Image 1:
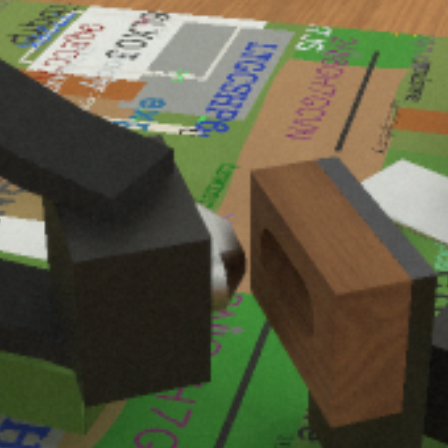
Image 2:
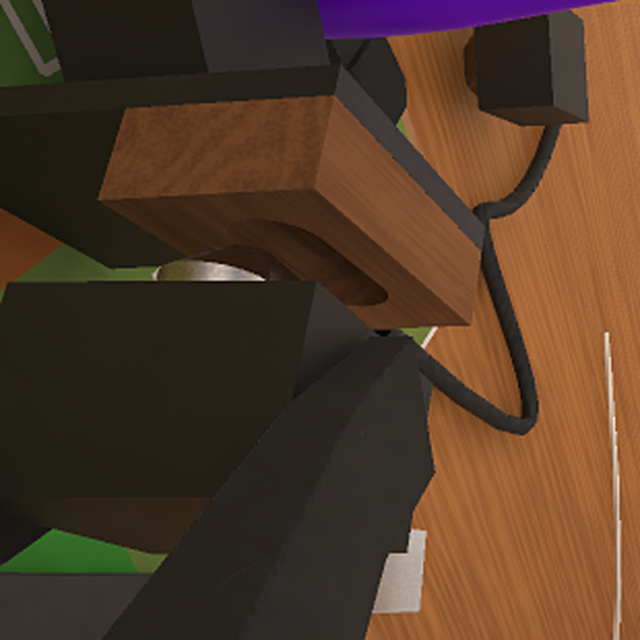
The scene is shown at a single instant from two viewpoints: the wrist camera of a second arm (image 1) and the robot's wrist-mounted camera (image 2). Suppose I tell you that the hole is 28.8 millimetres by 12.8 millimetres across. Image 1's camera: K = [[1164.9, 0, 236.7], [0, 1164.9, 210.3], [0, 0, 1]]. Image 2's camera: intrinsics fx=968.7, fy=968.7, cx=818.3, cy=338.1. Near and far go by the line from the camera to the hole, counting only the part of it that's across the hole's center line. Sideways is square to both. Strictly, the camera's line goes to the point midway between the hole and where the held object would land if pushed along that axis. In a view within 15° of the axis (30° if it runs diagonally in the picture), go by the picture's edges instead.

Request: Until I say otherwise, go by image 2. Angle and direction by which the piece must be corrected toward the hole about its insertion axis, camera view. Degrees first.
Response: 6° counterclockwise
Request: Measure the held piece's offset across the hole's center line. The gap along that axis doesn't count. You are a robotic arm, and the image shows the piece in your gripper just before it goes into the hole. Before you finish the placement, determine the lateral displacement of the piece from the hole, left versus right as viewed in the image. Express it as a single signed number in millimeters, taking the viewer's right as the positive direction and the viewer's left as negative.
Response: -5.6 mm
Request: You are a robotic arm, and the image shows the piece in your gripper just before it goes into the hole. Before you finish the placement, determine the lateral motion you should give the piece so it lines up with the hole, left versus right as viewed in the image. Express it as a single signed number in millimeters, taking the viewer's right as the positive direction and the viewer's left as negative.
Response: +5.6 mm
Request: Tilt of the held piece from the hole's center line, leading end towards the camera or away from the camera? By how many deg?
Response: 0°
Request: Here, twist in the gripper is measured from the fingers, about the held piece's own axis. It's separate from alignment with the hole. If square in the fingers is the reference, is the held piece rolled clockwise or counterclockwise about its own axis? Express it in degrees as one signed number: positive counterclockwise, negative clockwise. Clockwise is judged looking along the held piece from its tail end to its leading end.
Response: 0
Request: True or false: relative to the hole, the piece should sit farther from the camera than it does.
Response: True
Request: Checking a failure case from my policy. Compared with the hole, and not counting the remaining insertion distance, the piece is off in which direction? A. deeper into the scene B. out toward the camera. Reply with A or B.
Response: B
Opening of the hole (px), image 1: x=285, y=283
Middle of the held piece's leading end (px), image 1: x=236, y=247
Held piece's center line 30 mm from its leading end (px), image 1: x=83, y=274
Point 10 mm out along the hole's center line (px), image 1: x=235, y=293
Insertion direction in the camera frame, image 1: [0.95, -0.17, 0.26]
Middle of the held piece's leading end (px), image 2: x=264, y=267
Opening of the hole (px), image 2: x=312, y=266
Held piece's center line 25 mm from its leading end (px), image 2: x=221, y=453
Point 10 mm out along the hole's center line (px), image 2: x=298, y=331
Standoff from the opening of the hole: 5.9 mm
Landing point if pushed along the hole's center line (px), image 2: x=274, y=227
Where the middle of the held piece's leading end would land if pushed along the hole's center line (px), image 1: x=265, y=242
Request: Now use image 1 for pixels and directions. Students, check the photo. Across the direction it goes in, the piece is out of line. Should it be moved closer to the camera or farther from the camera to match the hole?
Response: Closer
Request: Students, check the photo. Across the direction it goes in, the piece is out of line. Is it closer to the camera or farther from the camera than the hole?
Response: Farther
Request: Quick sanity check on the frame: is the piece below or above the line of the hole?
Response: Above
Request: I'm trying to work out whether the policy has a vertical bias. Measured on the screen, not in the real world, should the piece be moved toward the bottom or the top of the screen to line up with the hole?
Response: Bottom
